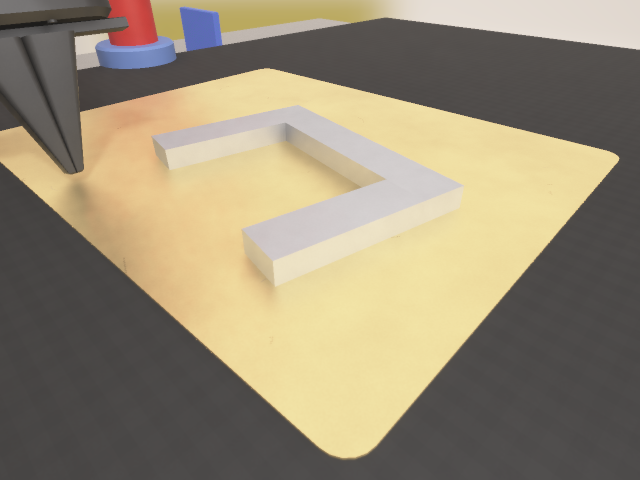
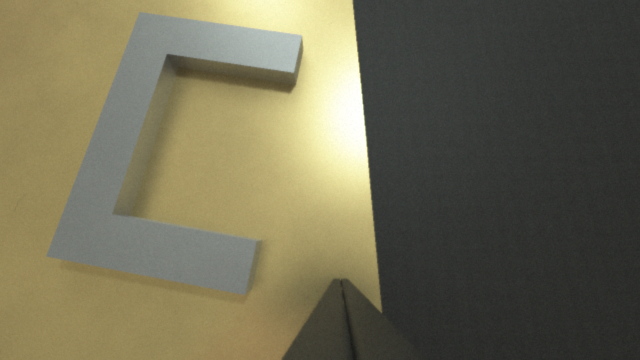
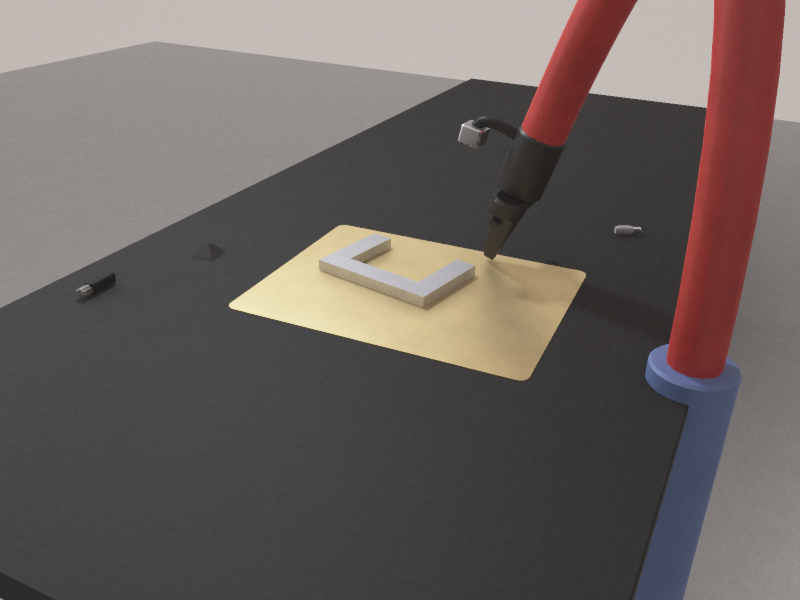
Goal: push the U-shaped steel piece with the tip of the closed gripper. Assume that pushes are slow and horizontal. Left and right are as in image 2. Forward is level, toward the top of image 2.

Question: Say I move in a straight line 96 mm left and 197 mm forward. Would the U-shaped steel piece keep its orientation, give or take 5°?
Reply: No

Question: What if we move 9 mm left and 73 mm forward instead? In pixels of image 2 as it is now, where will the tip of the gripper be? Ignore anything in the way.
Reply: [324, 166]

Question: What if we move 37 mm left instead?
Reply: [275, 288]
